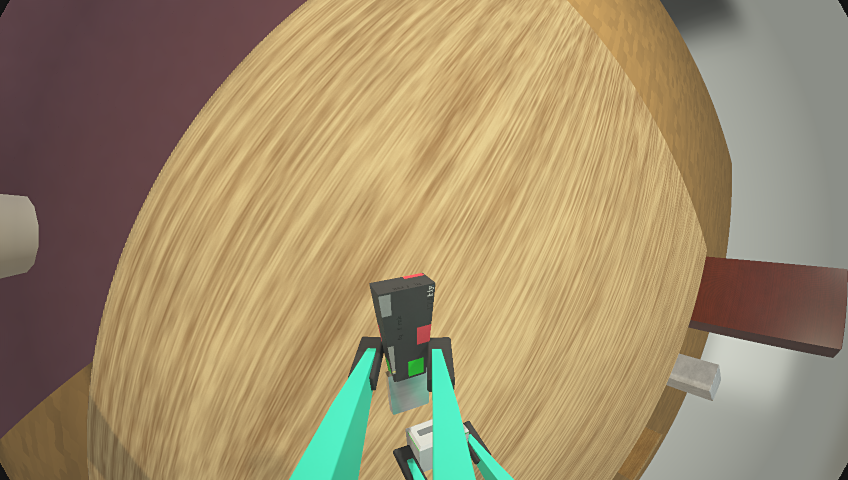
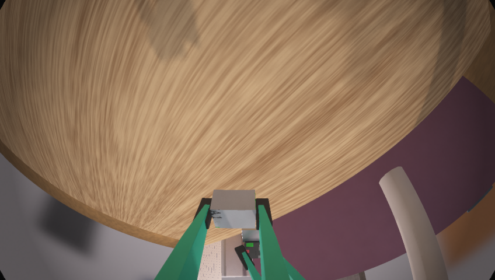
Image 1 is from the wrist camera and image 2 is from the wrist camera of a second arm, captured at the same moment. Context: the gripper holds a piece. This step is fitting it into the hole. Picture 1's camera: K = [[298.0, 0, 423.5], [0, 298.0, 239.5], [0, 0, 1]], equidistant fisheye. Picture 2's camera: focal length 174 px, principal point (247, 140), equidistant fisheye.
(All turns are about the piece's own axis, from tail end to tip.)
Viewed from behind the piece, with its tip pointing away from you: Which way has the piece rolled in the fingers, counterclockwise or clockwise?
Counterclockwise
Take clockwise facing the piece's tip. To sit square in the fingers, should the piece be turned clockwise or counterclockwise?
Counterclockwise
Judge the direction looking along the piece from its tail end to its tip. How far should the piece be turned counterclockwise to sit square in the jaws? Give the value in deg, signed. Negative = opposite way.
-27
